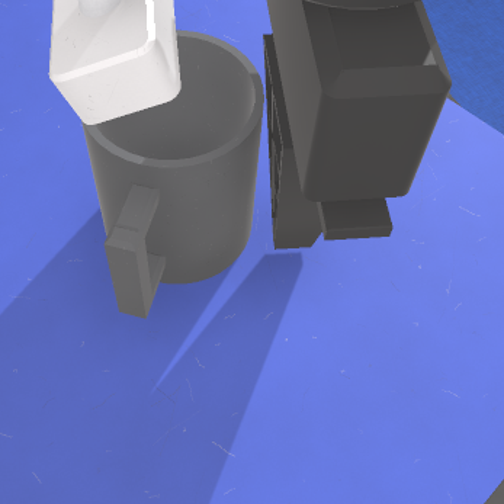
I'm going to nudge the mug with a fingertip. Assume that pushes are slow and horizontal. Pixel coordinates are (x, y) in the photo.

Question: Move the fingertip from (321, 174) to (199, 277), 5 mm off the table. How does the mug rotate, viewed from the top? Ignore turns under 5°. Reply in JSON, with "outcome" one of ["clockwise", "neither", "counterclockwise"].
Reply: {"outcome": "clockwise"}
